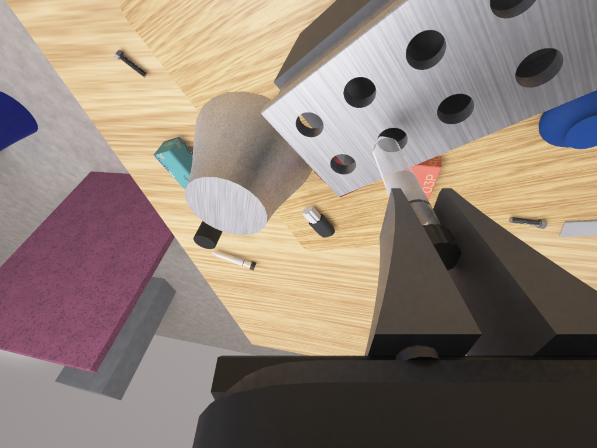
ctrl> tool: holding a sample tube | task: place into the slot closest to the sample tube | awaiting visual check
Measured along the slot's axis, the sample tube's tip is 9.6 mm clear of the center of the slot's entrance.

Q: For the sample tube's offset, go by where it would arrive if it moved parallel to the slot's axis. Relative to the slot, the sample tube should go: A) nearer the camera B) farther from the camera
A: B
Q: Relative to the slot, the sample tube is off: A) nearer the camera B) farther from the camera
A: A
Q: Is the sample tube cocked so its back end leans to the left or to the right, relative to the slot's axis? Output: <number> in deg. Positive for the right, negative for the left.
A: 13.8
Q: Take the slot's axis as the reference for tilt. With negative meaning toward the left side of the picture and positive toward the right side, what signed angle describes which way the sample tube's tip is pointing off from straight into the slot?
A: -13.8°
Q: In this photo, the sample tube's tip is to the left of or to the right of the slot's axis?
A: left
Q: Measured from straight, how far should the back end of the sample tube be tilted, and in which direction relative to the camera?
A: 8.4°, away from the camera
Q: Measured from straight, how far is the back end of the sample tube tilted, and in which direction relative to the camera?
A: 8.4°, toward the camera
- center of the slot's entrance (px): [392, 140]
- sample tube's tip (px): [380, 139]
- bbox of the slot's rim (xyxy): [377, 127, 407, 152]
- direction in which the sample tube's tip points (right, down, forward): [0.00, -0.66, 0.75]
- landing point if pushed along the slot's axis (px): [382, 124]
